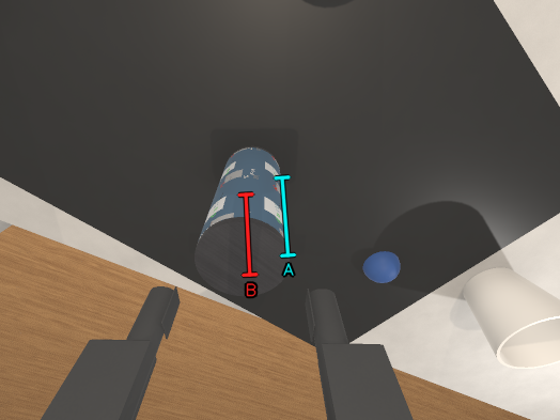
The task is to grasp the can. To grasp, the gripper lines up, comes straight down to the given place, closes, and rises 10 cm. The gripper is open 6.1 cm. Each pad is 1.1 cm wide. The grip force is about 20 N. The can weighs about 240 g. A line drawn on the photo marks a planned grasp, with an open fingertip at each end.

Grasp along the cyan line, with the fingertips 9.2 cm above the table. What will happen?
A finger catches its edge, and pushes it aside.
